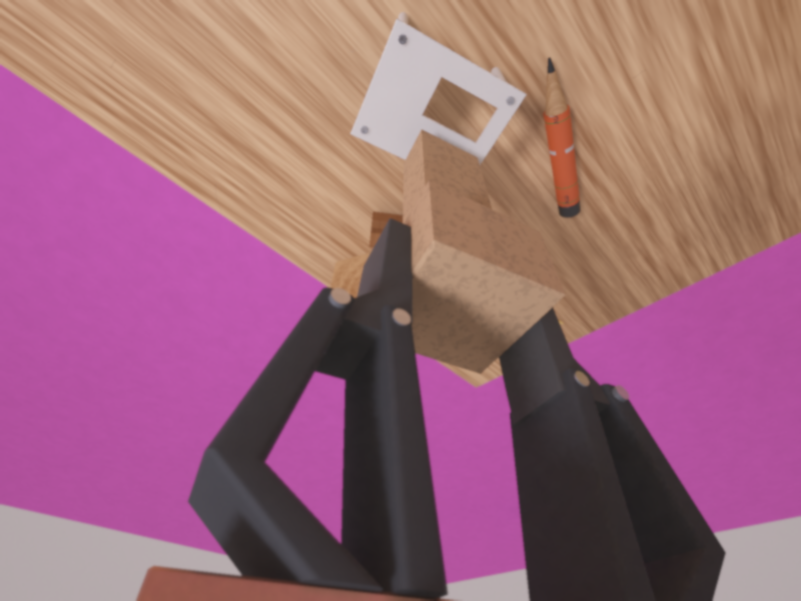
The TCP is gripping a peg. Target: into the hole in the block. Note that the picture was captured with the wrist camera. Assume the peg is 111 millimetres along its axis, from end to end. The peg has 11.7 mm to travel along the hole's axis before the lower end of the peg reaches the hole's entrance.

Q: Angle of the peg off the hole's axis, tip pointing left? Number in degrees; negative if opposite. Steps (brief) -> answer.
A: Tip at [440, 159]
50 mm back along its center line: [447, 213]
If it were straight, that would be at [447, 213]
The difference has a component of 0.0 px right
At about 2.41 px/mm, that's 0.0 / 2.41 = 0.0 mm
Its rear end leans asin(0.0 / 50) = 0° that way
Answer: 0
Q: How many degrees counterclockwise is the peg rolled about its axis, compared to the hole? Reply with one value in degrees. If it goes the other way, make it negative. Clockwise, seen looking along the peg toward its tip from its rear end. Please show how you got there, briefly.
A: Across its tip, its midline runs from [414, 146] to [465, 171]
Matched to the hole, that would run from [414, 146] to [465, 171]
So it's rolled about 0°
Answer: 0
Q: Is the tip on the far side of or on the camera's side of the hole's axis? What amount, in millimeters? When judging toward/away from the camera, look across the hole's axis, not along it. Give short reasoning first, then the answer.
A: Tip at [440, 159], hole at [459, 112]
Gap along the axis ≈ 11.7 mm
Pushed straight in, it lands at [438, 149]
Its miss has a component of 30.7 px away from the camera
Scale that way ≈ 1.93 px/mm
Offset = 30.7 / 1.93 = 15.9 mm
Answer: Far side, 15.9 mm
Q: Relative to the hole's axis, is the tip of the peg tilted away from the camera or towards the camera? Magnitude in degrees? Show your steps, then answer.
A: If it were straight, the peg would be seen about 26° from end-on
It's seen about 26° from end-on
Its rear end leans 26 - 26 = 0°
Answer: 0 deg
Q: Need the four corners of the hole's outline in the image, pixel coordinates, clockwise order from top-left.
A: [441, 76], [498, 108], [476, 143], [421, 115]
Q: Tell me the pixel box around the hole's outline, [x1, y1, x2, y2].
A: [421, 76, 498, 143]
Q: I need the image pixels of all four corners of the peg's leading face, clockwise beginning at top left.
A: [422, 131], [474, 157], [456, 184], [406, 161]
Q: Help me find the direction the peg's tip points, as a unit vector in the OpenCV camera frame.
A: [0.01, -0.70, 0.71]
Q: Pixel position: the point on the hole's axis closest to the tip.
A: [462, 121]
